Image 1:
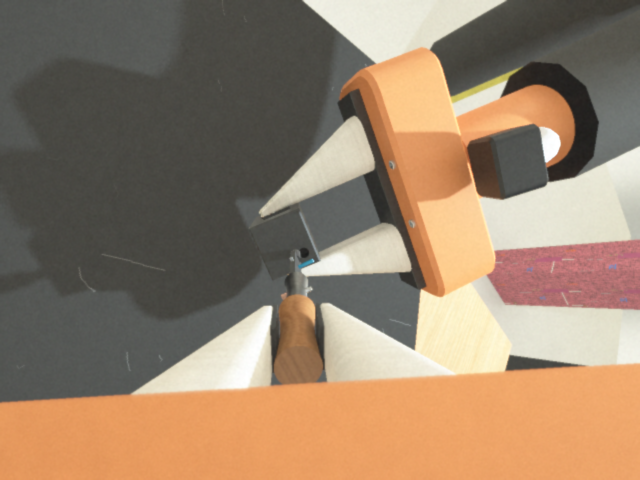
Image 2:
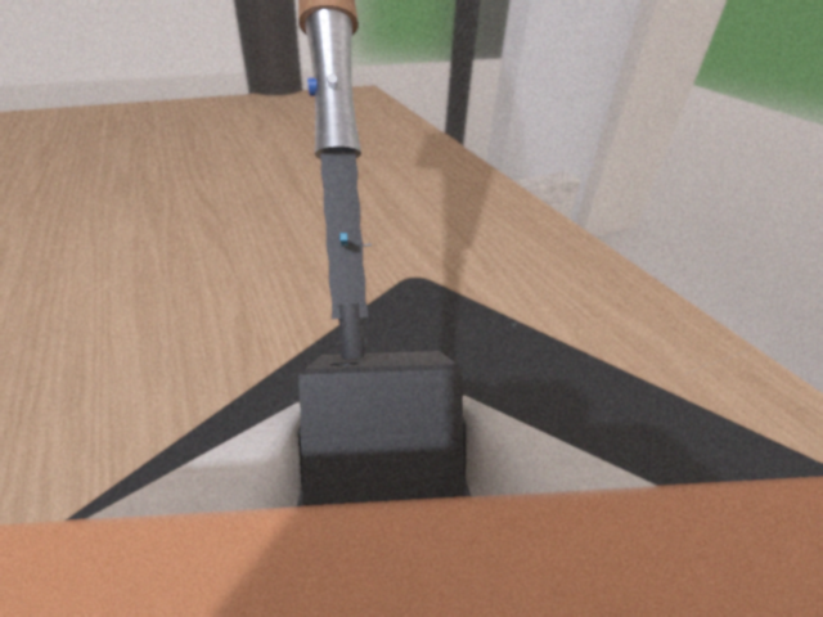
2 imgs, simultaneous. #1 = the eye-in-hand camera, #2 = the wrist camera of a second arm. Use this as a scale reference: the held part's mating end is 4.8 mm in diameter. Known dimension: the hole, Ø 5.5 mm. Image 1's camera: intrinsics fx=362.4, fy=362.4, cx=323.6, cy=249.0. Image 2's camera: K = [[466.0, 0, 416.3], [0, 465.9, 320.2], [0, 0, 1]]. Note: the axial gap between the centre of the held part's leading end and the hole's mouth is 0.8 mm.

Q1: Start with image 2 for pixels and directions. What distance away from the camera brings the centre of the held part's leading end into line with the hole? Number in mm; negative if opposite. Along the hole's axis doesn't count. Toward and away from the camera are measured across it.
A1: -4
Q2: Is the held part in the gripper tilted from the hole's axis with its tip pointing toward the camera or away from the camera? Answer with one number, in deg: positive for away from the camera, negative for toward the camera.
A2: -1
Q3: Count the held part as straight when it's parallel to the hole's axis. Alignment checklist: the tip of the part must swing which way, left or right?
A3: left
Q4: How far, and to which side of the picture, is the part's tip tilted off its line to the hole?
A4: 2° to the right
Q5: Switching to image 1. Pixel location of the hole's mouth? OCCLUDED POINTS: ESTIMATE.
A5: (303, 253)
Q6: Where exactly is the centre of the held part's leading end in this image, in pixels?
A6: (295, 253)
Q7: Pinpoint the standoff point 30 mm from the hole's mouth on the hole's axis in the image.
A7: (305, 268)
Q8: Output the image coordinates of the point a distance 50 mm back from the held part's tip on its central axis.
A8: (296, 289)
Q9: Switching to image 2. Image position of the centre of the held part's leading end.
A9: (352, 357)
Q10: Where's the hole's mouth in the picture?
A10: (344, 364)
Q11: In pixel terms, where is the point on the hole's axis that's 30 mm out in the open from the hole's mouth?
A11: (339, 214)
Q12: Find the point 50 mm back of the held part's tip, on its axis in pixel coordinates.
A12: (335, 118)
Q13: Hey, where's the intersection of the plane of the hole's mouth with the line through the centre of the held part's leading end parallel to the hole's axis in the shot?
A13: (353, 361)
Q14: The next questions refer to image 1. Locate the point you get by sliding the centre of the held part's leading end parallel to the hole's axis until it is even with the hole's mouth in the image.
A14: (295, 253)
